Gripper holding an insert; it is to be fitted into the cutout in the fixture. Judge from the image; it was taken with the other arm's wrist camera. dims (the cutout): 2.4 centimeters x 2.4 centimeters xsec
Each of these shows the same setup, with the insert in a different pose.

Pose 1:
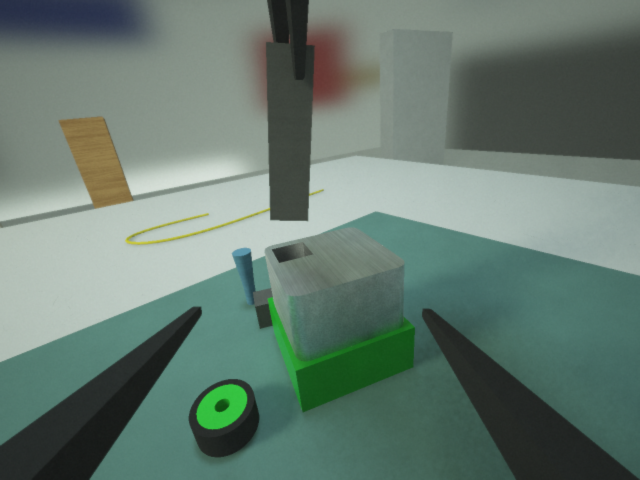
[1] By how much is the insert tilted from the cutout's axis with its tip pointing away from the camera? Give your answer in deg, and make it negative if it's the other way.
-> 3
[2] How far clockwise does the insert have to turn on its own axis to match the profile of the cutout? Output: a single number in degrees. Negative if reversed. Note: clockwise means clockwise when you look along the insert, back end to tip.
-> -16
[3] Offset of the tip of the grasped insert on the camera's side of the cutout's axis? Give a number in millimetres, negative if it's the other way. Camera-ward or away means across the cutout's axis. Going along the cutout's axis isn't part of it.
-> 0.9
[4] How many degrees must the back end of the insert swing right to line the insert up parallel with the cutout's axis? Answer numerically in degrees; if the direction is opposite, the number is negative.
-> -8
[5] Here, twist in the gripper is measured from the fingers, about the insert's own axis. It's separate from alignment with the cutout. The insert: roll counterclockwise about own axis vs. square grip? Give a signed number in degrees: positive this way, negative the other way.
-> -16

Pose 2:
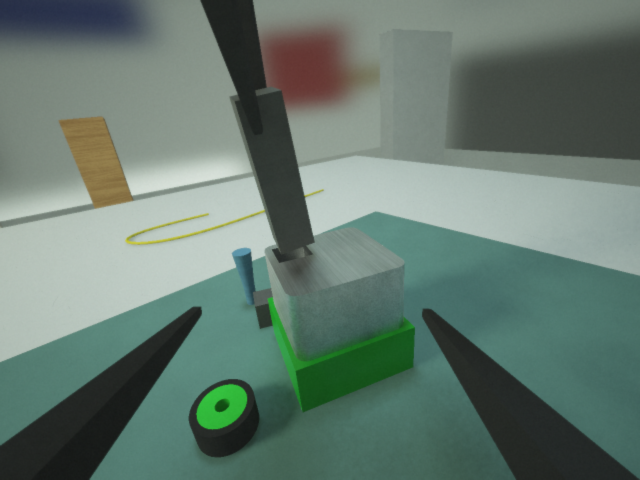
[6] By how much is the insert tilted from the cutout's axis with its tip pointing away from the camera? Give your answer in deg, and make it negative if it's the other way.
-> 10
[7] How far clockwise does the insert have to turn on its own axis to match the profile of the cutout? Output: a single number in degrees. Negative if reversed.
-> -1
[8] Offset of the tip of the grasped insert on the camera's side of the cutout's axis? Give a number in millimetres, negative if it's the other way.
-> -1.1
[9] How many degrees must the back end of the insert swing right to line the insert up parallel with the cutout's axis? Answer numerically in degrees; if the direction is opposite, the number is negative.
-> 6
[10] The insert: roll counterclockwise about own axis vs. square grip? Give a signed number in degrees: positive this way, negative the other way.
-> 21

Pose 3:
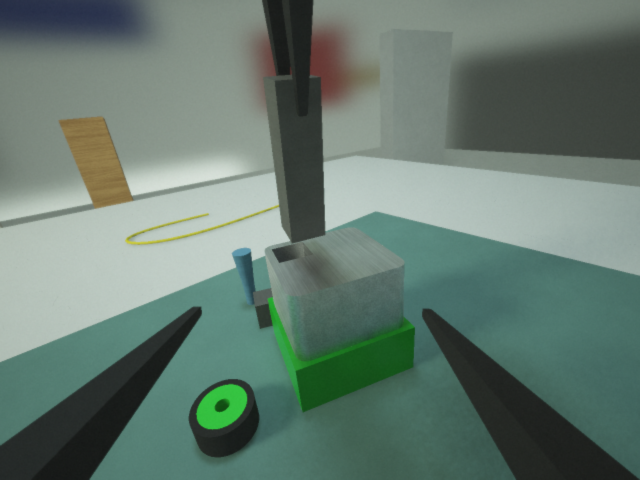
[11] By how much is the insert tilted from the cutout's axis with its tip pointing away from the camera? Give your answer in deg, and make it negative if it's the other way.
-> 10
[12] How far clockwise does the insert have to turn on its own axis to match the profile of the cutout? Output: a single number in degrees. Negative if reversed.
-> 1
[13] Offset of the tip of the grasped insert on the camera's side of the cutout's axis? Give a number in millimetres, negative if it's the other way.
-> -1.9
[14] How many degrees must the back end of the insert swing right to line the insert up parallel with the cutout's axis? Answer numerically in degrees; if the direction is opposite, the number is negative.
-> -2
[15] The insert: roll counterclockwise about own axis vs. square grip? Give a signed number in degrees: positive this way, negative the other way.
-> 0

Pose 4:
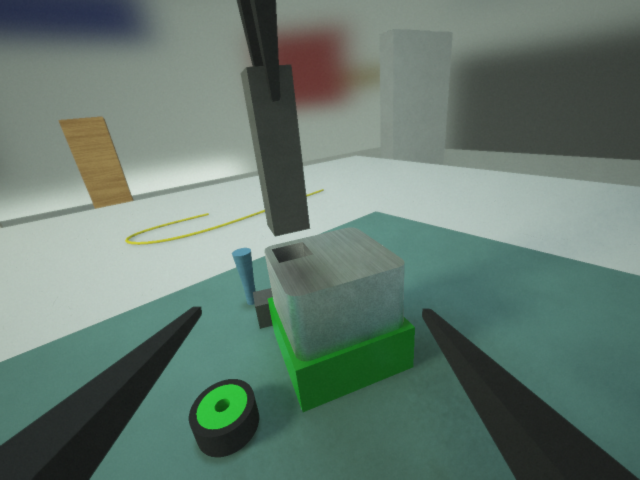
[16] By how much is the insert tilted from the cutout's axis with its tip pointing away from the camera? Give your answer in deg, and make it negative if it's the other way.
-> 0
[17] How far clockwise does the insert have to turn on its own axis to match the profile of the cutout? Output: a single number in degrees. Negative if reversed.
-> 0
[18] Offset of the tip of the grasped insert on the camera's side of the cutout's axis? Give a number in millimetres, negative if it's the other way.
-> 0.0
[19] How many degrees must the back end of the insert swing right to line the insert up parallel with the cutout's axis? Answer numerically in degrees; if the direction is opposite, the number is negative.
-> 0
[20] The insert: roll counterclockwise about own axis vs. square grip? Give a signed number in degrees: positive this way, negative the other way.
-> 0

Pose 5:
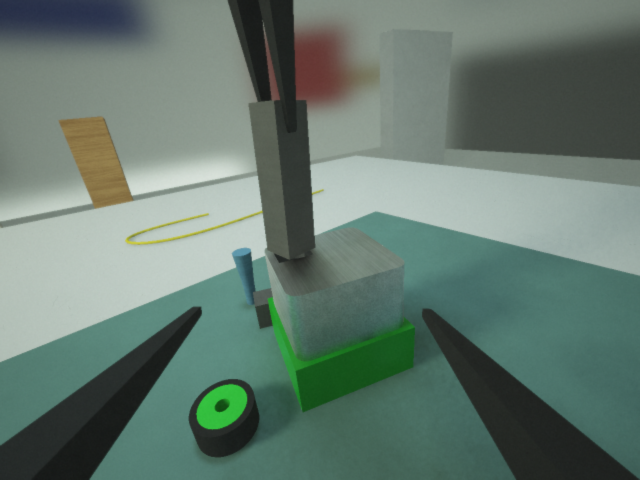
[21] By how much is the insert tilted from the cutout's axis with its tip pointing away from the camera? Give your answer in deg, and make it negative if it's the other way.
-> -1
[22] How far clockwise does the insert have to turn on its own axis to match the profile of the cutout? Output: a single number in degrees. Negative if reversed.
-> 26
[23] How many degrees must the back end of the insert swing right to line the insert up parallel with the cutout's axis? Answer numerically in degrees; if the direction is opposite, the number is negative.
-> -3
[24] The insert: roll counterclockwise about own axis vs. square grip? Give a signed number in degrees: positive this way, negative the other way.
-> 14

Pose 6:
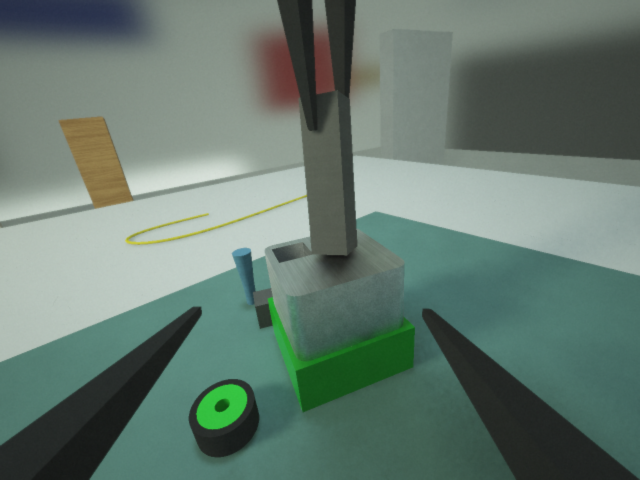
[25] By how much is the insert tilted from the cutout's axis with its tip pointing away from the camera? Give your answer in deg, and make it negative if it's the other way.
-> -12
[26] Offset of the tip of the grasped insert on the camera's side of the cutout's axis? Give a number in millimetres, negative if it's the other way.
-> 12.1
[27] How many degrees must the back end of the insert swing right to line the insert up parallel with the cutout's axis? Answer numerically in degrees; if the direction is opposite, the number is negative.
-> -2
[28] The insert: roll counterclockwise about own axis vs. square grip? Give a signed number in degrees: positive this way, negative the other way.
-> 17
